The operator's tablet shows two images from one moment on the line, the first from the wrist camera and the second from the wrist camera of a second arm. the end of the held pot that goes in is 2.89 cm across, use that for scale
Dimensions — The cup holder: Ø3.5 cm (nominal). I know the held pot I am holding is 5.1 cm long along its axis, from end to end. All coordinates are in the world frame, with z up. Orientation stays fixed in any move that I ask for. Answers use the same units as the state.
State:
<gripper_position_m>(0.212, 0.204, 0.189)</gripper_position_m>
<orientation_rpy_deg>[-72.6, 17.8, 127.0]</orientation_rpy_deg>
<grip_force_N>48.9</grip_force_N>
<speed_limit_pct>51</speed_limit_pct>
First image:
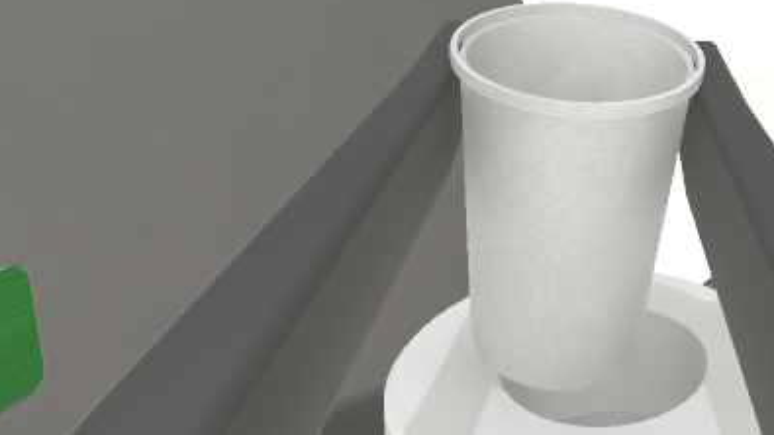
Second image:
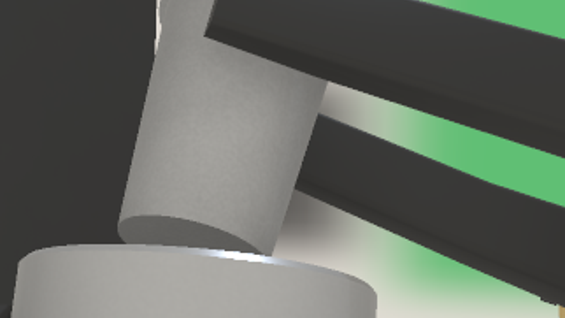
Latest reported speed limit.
51%
